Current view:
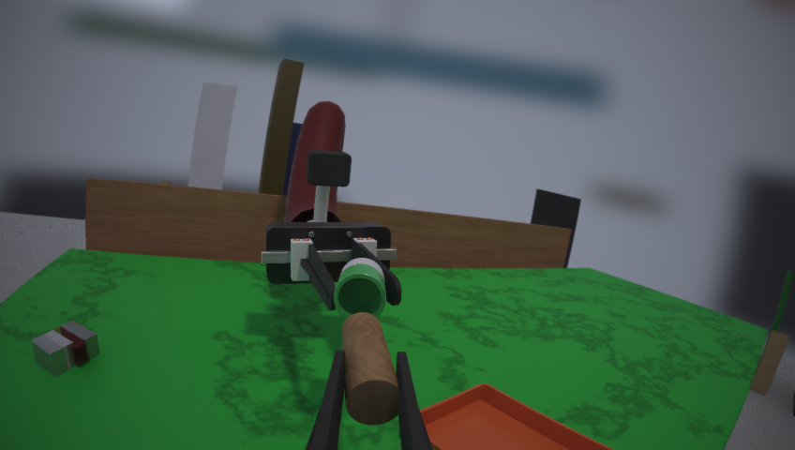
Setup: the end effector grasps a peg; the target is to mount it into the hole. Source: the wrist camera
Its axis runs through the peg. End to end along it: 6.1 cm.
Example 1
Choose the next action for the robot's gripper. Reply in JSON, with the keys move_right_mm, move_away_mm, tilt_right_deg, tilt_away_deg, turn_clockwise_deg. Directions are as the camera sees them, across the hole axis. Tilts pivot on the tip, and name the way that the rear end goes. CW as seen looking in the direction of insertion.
{"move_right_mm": -2.8, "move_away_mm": -5.6, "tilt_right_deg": -6, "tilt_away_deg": 0, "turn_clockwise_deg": 0}
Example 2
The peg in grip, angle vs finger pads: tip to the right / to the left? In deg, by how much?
6° left
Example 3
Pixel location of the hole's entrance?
(359, 298)
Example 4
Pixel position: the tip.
(361, 330)
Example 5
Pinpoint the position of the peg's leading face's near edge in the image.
(363, 312)
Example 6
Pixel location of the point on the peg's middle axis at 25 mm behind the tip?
(366, 354)
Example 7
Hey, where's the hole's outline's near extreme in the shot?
(361, 277)
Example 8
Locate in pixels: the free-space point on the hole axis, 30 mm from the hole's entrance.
(357, 318)
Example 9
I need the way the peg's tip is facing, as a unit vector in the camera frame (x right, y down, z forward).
[-0.16, -0.14, 0.98]
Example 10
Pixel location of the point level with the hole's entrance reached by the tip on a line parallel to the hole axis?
(363, 308)
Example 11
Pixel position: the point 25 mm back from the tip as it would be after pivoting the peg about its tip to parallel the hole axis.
(359, 354)
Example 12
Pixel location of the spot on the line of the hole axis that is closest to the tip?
(357, 319)
